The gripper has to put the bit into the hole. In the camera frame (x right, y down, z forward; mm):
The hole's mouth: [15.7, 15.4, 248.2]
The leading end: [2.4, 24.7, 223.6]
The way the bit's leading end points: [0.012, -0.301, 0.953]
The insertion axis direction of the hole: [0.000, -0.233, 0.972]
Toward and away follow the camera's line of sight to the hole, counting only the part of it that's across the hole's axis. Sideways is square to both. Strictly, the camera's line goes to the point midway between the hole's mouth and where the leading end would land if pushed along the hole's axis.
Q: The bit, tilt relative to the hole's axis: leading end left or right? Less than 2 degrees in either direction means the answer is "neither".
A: neither

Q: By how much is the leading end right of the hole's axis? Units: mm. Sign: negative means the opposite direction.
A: -13.6

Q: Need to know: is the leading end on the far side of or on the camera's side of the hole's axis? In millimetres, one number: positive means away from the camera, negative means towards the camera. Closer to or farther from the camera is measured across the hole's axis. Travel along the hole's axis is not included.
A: 1.7

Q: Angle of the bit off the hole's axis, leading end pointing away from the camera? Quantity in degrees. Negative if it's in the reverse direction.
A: -4
